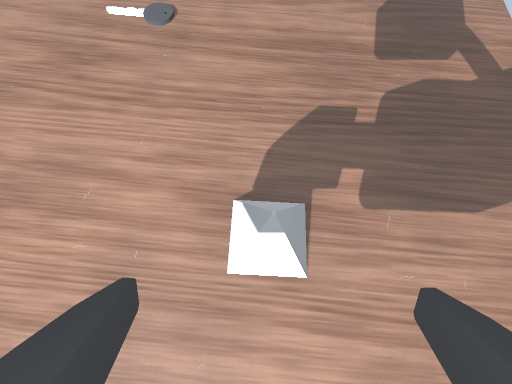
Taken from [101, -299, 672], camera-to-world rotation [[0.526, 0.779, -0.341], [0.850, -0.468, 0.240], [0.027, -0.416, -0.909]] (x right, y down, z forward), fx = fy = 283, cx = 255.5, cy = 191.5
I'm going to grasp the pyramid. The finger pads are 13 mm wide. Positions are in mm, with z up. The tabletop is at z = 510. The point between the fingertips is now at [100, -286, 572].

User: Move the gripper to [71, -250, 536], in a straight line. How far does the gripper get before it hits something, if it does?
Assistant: All the way

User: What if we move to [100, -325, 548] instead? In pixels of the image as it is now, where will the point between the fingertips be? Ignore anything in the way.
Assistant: [187, 357]

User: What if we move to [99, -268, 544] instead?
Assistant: [306, 276]

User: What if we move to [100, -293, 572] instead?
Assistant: [260, 308]

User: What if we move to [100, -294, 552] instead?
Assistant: [256, 311]
